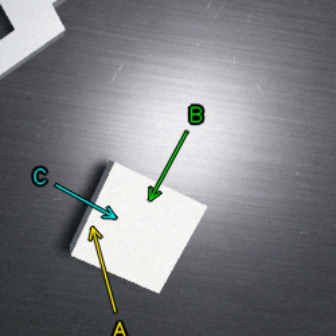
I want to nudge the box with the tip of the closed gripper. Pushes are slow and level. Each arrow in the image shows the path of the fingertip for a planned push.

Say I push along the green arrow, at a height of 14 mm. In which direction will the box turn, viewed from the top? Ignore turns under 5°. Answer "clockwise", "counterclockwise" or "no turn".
no turn
